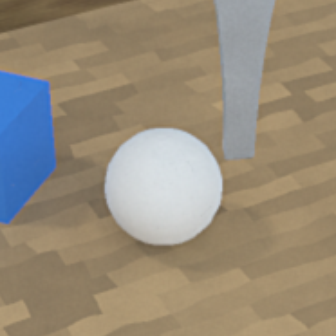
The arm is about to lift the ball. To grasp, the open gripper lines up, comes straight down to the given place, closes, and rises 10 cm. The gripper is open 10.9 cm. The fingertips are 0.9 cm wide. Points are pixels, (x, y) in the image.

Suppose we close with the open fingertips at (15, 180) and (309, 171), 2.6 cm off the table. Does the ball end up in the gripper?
Yes.
